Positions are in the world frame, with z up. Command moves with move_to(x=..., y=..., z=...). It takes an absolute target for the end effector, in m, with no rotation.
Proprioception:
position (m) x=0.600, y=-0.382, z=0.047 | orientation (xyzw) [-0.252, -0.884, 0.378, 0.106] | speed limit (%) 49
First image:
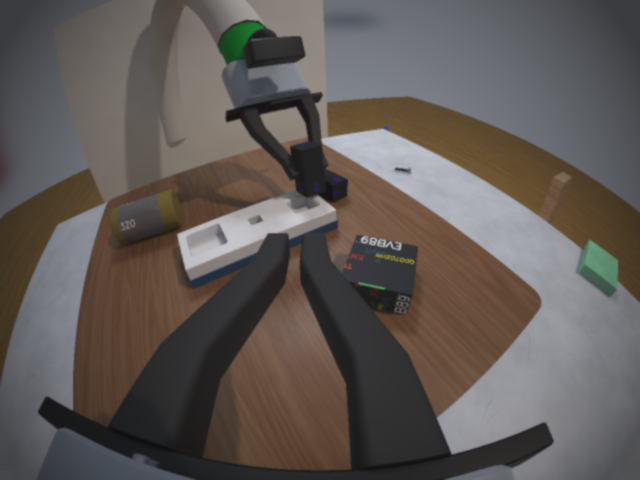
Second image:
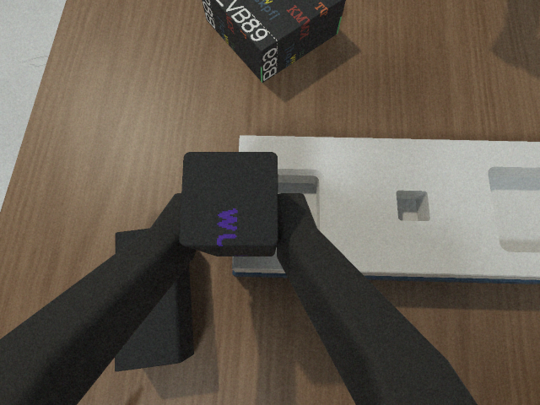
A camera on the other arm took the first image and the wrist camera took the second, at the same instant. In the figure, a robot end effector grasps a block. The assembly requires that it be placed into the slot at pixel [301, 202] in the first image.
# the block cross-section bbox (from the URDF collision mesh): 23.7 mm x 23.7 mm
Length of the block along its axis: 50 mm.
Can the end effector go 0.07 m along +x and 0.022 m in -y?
move_to(x=0.670, y=-0.404, z=0.047)
